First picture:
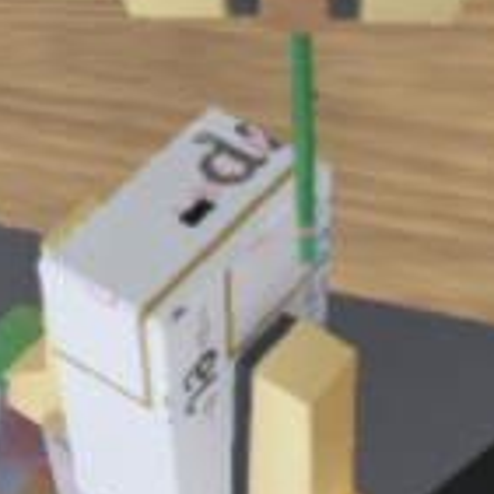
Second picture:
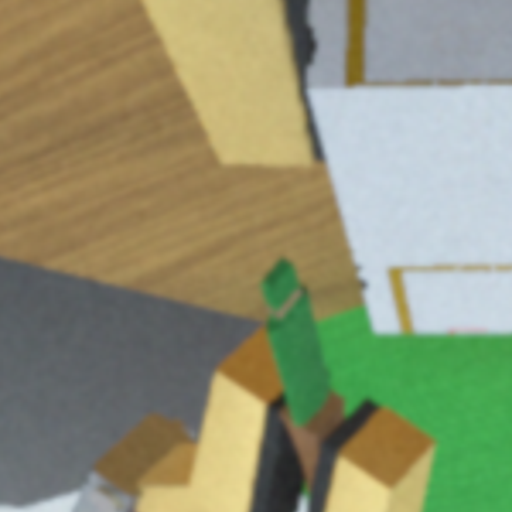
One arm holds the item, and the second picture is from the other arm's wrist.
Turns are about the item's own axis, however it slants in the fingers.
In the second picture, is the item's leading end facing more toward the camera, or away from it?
Toward
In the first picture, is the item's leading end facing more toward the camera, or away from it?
Away
